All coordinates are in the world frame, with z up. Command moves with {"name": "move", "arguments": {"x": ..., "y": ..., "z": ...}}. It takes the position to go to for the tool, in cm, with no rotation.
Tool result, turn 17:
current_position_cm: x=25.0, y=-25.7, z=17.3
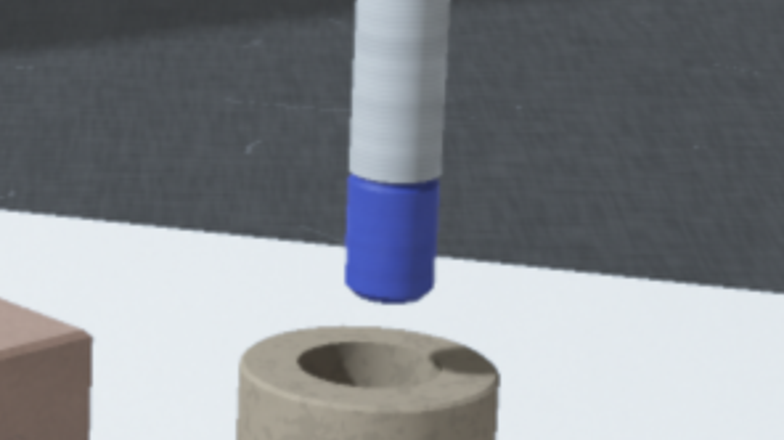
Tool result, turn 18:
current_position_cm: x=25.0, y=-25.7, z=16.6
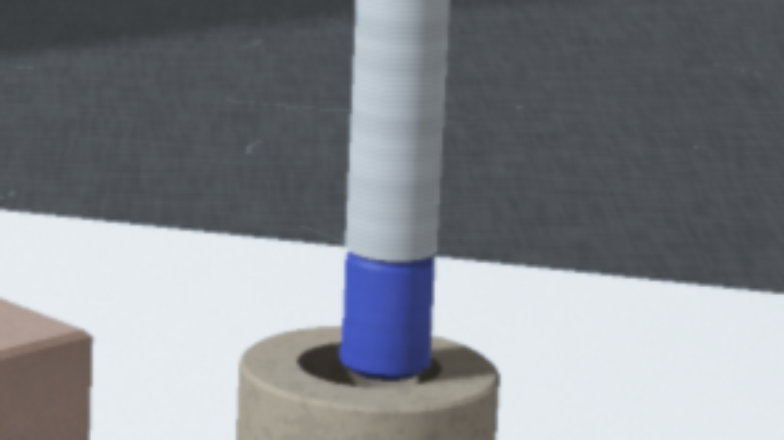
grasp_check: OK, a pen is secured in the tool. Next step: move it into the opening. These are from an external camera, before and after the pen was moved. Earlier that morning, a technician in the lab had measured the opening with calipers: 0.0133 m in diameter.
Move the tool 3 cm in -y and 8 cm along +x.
{"name": "move", "arguments": {"x": 33.0, "y": -28.7, "z": 16.6}}

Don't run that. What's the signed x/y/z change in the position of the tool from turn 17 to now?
x=0.0, y=0.0, z=-0.7

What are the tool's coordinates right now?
x=25.0, y=-25.7, z=16.6
